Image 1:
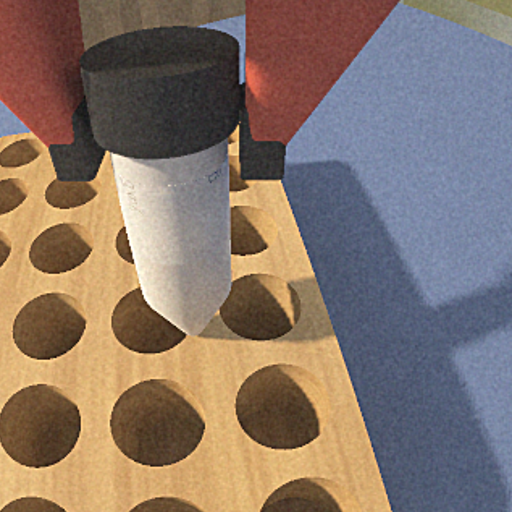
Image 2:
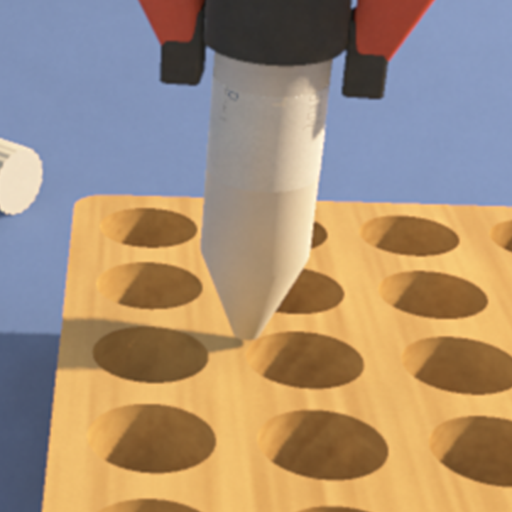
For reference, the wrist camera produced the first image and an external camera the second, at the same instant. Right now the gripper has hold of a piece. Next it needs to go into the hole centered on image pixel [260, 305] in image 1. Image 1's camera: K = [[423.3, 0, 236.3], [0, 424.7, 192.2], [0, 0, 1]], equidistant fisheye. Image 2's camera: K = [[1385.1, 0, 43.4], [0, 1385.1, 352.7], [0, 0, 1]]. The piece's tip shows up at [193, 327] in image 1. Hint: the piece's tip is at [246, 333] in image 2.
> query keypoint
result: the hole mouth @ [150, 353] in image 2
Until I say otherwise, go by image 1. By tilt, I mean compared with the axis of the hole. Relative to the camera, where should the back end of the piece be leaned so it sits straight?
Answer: Toward the camera
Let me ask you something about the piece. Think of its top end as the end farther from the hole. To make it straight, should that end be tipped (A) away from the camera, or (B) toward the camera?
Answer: B
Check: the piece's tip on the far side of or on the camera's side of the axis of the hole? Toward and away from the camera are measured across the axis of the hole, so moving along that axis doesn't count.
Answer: Camera's side
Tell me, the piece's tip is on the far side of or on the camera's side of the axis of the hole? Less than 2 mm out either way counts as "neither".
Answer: Camera's side
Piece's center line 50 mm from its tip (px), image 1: [173, 185]
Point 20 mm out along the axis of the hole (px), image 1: [263, 262]
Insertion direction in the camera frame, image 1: [0.00, 0.76, 0.65]
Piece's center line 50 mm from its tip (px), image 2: [267, 115]
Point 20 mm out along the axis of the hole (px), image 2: [154, 268]
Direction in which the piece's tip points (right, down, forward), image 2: [-0.01, 0.85, 0.53]
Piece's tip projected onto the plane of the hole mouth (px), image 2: [245, 342]
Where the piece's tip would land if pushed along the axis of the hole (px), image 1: [193, 331]
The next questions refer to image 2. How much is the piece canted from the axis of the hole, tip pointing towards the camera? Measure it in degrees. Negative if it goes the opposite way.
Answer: -3
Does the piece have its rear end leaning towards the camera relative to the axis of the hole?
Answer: Yes
